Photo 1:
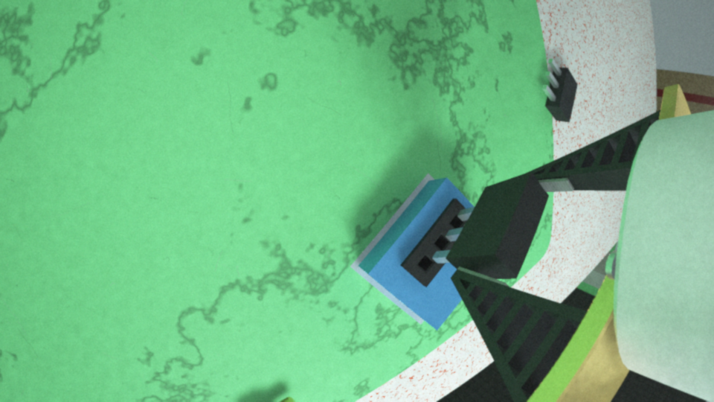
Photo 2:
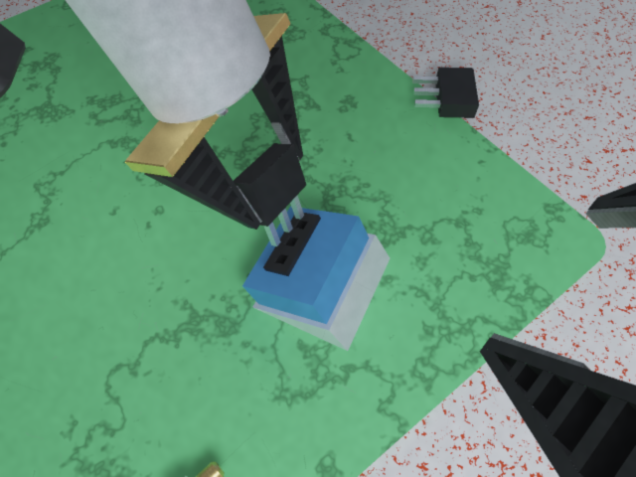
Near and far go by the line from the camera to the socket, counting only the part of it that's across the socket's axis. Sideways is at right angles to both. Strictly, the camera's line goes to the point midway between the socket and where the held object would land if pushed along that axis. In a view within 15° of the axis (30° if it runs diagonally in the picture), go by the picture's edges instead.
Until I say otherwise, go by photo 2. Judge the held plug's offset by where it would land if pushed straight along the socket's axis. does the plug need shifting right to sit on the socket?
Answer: no

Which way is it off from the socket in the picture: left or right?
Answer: Right

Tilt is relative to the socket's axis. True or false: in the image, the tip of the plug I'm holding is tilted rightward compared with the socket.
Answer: False

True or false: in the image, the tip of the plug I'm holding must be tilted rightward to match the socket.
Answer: True

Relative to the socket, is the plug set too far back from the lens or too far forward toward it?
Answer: Too far back from the lens, 3.2 mm.

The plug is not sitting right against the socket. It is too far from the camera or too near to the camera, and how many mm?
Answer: Too far from the camera, by 3.2 mm.

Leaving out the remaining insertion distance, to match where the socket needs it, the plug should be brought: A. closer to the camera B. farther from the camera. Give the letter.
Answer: A

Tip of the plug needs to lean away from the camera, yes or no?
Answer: Yes

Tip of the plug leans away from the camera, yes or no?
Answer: No

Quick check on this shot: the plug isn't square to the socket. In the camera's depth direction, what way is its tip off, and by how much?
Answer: Toward the camera, 8°
